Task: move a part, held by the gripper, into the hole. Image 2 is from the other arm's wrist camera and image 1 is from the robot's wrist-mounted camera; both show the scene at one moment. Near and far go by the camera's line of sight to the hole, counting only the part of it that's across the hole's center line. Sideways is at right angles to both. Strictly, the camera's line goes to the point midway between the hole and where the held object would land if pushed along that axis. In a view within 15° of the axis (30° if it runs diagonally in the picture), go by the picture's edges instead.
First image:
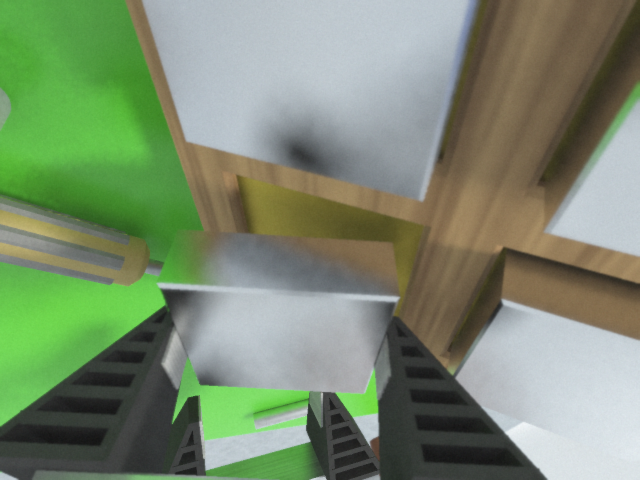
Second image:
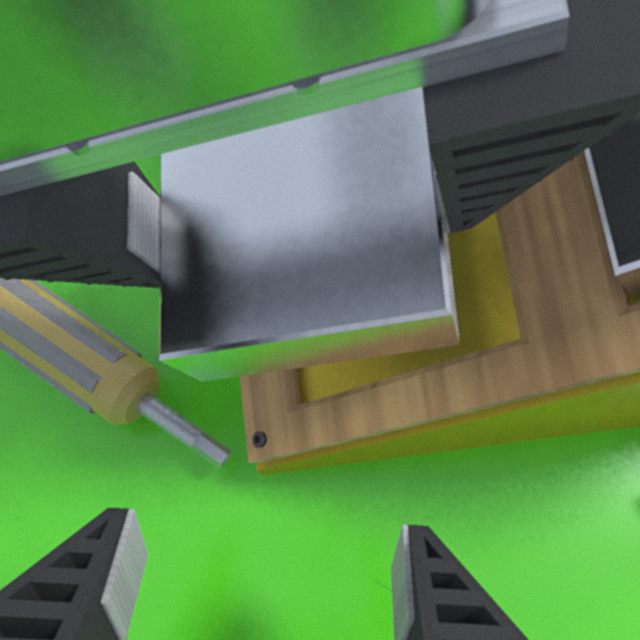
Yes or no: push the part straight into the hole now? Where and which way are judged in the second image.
No. Tilt the part's tail end 15° toward the bottom of the picture and 14° to the far side, pivoting on its leading end. Twist it 3° counterclockwise, as seen from its tail end. Shift the part 4 mm toward the top of the picture and 4 mm to the near side. Then slide it straight in.

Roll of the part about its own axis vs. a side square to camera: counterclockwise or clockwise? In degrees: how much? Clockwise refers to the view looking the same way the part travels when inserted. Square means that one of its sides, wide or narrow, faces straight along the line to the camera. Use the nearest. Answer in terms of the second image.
27° clockwise
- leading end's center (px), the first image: (286, 295)
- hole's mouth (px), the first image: (319, 265)
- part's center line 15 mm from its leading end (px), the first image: (282, 335)
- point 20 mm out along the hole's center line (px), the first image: (296, 311)
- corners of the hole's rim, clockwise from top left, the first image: (228, 176), (422, 230), (392, 336), (254, 288)
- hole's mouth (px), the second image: (372, 255)
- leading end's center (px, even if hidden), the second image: (316, 243)
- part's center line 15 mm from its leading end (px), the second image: (295, 211)
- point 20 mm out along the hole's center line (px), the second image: (324, 229)
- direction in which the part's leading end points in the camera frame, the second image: [0.28, 0.20, 0.94]
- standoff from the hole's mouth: 16 mm
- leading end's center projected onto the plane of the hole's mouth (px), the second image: (354, 263)
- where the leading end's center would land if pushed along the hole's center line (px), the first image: (305, 261)

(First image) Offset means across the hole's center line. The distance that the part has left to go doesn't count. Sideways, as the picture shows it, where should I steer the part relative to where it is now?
Further right
